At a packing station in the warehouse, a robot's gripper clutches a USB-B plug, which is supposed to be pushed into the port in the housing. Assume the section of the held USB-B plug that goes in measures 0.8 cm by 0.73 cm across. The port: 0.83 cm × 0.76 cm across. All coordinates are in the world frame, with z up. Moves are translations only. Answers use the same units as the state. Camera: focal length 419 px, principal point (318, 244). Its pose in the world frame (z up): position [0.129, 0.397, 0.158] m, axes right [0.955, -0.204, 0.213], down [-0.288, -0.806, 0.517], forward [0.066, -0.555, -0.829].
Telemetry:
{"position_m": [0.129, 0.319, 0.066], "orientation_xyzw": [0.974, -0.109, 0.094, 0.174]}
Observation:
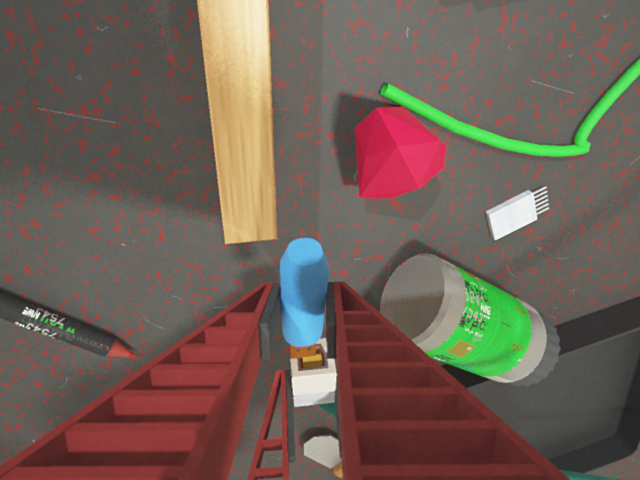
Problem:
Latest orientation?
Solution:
[0.974, -0.109, 0.094, 0.174]
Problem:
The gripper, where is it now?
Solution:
[0.129, 0.319, 0.066]
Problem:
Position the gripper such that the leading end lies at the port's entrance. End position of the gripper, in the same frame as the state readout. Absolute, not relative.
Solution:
[0.131, 0.312, 0.065]
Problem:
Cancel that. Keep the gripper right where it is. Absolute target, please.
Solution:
[0.129, 0.319, 0.066]
